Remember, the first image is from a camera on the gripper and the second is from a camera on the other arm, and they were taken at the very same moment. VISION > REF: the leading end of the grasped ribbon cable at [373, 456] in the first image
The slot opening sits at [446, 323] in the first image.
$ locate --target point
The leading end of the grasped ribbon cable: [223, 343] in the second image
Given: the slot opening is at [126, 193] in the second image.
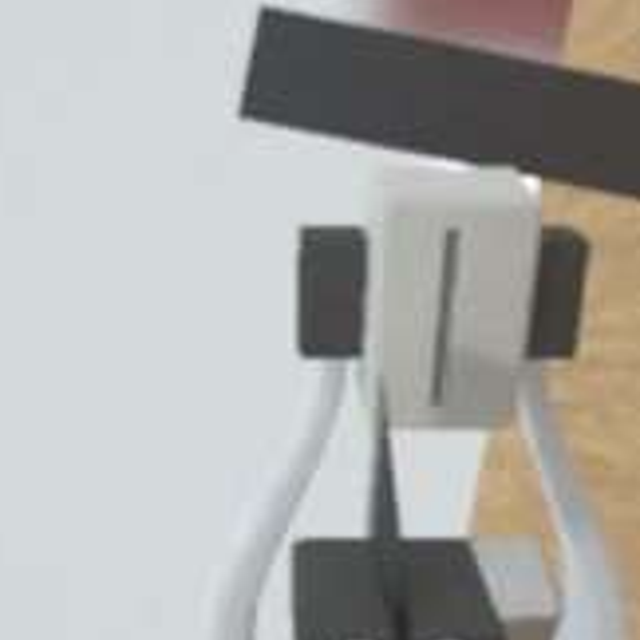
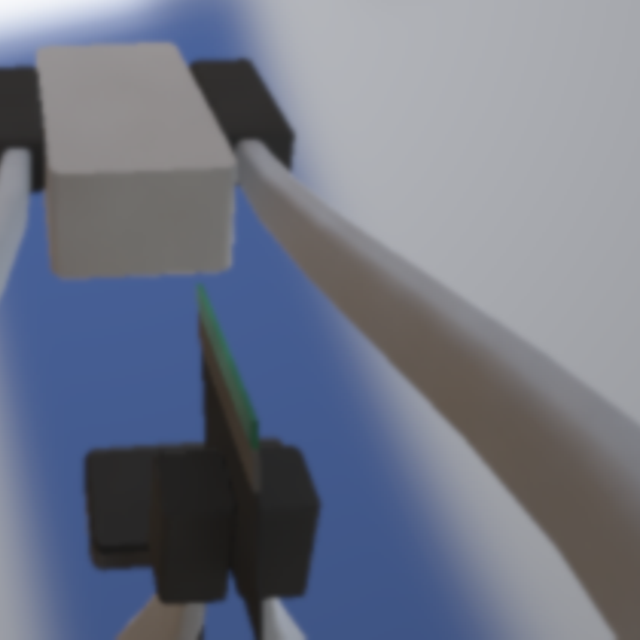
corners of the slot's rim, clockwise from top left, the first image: [446, 230], [463, 230], [445, 408], [430, 408]
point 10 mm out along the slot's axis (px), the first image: [459, 353]
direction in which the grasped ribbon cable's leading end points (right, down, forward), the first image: [0.01, -0.53, 0.85]
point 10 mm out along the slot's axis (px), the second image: [126, 250]
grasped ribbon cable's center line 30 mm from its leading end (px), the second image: [230, 530]
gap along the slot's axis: 0.0155 m
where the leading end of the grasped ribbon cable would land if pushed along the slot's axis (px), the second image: [228, 248]
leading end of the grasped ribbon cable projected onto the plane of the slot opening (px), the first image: [362, 402]

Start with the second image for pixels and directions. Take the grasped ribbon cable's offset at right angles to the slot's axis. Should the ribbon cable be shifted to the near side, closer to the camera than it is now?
No

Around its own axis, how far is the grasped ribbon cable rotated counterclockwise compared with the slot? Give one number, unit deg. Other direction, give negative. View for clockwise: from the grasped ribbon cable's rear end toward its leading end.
0

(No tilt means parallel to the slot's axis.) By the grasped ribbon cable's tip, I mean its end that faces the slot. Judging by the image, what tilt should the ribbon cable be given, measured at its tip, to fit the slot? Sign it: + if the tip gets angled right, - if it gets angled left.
4°

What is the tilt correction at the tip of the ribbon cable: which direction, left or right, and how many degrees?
Right, 4°

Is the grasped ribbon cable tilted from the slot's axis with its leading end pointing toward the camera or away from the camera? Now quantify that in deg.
away, 5 degrees

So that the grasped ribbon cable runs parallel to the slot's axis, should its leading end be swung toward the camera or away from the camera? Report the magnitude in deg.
toward, 5 degrees

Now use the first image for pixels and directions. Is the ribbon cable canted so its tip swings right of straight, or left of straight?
Right

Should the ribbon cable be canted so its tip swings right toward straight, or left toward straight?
Left

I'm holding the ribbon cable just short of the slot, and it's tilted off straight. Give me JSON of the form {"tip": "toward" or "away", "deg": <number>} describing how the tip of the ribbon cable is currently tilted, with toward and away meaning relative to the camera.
{"tip": "toward", "deg": 5}
